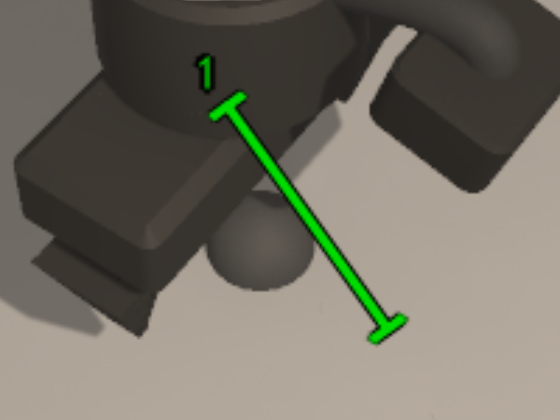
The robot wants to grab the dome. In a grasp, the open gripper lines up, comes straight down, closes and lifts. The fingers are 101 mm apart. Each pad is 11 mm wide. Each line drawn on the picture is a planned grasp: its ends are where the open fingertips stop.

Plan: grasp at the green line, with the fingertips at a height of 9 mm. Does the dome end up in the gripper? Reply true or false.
false
